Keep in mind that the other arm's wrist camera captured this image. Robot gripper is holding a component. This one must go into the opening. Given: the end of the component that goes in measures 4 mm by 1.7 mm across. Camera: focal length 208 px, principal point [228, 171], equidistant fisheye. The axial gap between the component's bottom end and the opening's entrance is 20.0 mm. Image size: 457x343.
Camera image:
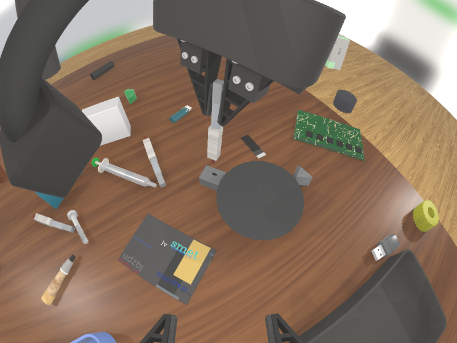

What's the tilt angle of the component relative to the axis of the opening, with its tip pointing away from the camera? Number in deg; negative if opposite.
-2.8

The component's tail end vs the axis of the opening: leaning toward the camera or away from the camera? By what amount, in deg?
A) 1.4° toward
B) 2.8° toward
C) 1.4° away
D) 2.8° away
D

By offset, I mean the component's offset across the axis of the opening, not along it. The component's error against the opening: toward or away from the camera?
Toward

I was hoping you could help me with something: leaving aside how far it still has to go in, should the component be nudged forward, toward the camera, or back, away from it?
back

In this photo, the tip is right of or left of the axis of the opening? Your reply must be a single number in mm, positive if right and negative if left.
-0.3

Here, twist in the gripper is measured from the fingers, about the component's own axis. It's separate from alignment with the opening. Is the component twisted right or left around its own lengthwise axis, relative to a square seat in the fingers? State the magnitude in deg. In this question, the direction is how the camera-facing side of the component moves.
Hard to tell from this view: probably between 13.0° left and 53.0° right. A closer look or another angle would help.

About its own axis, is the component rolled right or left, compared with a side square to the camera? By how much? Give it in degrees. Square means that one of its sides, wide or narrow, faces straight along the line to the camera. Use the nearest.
Can't tell exactly from this view: somewhere between 40.0° left and 25.0° right. A closer look or another angle would help.

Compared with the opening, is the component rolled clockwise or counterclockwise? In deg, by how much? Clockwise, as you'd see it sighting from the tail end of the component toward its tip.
Unclear from this view: somewhere between 46.0° clockwise and 20.0° counterclockwise. A closer look or another angle would help.
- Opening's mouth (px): [214, 174]
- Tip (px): [213, 162]
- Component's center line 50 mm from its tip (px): [216, 116]
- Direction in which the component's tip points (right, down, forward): [-0.10, 0.61, 0.79]
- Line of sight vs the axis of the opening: 33.7°
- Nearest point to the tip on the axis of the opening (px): [213, 161]
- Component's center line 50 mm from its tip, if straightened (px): [210, 118]
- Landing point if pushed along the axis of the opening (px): [214, 175]
